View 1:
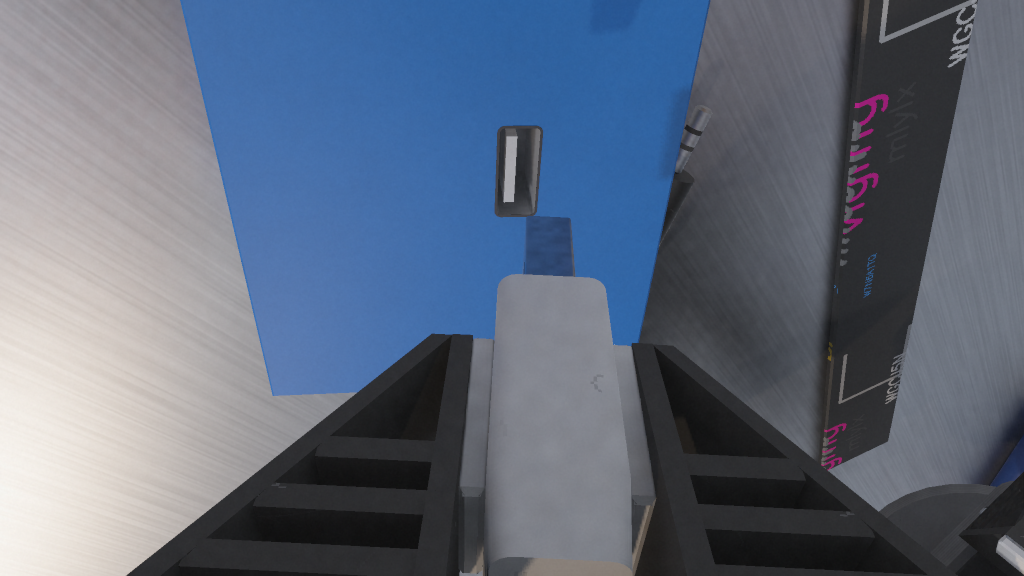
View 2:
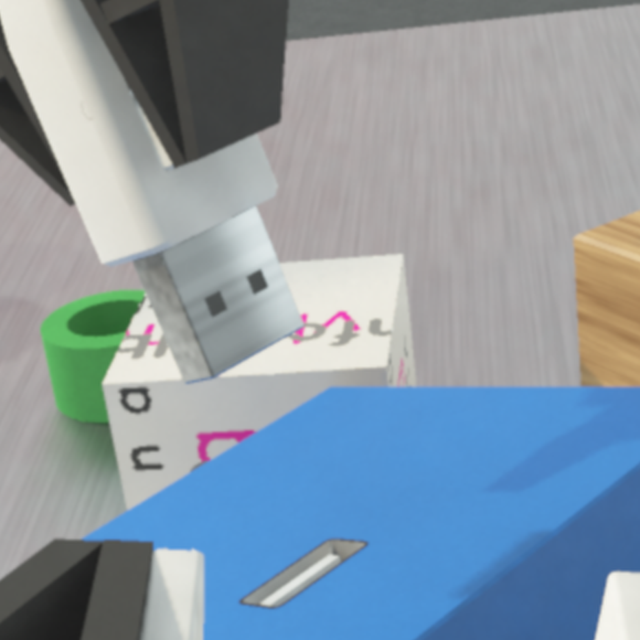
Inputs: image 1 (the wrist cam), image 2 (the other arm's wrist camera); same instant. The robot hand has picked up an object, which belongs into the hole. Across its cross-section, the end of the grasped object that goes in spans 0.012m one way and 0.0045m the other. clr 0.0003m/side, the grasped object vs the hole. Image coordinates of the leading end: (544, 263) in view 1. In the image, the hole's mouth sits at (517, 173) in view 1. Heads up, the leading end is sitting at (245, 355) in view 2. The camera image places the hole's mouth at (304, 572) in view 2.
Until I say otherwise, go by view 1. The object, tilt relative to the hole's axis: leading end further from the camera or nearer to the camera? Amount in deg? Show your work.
If it were straight, the object would be seen about 37° from end-on
It's seen about 36° from end-on
Its tail end leans 37 - 36 = 1° nearer to the camera, so its leading end points further from the camera
Answer: further, 1°
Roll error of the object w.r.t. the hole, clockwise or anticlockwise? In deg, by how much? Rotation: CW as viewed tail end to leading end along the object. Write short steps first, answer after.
Across its leading end, its midline runs from (522, 262) to (565, 264)
Matched to the hole, that would run from (522, 262) to (565, 264)
So it's rolled about 0°
Answer: 0°
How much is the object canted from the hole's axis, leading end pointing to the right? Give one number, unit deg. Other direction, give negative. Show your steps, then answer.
Leading end at (544, 263)
30 mm back along its center line: (550, 509)
If it were straight, that would be at (602, 509)
The difference has a component of 51.1 px to the left
At about 13.92 px/mm, that's 51.1 / 13.92 = 3.7 mm
Its tail end leans asin(3.7 / 30) = 7° that way, so its leading end points to the right
Answer: 7
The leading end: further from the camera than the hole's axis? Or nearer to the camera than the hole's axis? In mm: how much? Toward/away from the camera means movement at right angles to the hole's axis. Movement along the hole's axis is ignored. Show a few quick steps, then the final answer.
View 1: leading end at (544, 263), hole at (517, 173)
View 2: leading end at (245, 355), hole at (304, 572)
Let g be the gap along the axis, d the offset away from view 1's camera, and s the offset to the right in view 1
s ≈ 0.6 mm
In view 1 it looks 9.8 mm out along the axis: 0.5 g + 0.87 d - 0.01 s = 9.8
In view 2 it looks 20.0 mm out along the axis: 0.93 g - 0.3 d - 0.22 s = 20.0
Solving: g = 21.3 mm, d = -1.0 mm
Answer: nearer, 1.0 mm
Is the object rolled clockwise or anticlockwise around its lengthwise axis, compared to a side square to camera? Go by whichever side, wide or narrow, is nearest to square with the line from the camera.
clockwise
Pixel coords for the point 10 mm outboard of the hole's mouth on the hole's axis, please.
(527, 214)
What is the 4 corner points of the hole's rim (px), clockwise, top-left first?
(500, 128), (540, 128), (534, 214), (496, 215)
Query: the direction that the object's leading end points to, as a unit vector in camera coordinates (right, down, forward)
[0.03, -0.62, 0.79]
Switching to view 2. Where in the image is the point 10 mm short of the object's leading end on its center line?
(202, 251)
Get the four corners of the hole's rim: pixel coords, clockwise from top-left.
(239, 602), (329, 539), (367, 543), (277, 607)
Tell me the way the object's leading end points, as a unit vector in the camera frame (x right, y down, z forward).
[0.38, 0.90, 0.21]
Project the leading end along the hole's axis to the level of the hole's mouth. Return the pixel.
(314, 567)
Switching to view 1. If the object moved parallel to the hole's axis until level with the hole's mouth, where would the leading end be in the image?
(521, 165)
